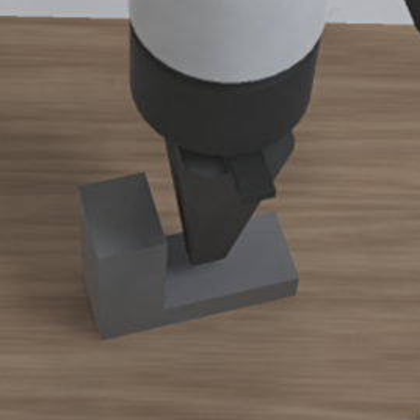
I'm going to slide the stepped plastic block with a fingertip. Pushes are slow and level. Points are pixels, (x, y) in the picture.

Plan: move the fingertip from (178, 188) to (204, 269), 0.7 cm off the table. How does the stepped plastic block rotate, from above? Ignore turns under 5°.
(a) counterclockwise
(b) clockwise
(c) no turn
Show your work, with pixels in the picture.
In the picture, it goes mostly down.
The center of mass is at (155, 261). Projected to the push's height, it's at (154, 284).
The push's line passes right of the center of mass.
Pushing down, right of the center of mass, turns it clockwise.
Answer: b
